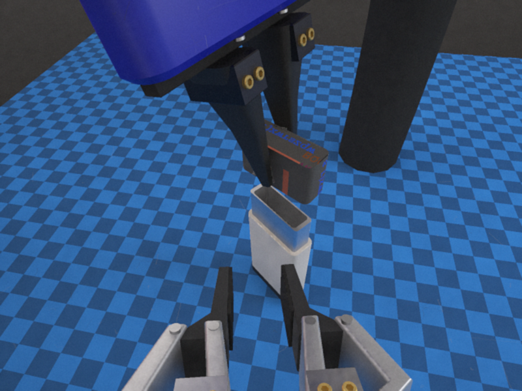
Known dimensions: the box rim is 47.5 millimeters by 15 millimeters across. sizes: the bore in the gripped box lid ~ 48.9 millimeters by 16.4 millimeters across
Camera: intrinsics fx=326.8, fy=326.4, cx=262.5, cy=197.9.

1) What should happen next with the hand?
Roll the gripped box lid 9° clockwise, as seen from its rear end. Then slide it straight on.
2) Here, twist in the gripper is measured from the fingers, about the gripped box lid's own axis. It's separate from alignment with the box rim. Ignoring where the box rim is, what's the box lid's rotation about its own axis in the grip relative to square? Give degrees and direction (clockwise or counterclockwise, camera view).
7° clockwise
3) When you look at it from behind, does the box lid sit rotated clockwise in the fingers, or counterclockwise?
clockwise
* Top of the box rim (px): (279, 204)
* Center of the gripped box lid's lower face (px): (281, 177)
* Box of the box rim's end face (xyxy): [249, 180, 312, 232]
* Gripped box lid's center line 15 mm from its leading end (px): (282, 159)
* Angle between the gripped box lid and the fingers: 15°
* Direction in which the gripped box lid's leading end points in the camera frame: [0.01, 0.67, 0.74]
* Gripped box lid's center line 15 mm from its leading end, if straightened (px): (282, 159)
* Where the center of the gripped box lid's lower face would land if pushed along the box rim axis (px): (280, 204)
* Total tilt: 1°
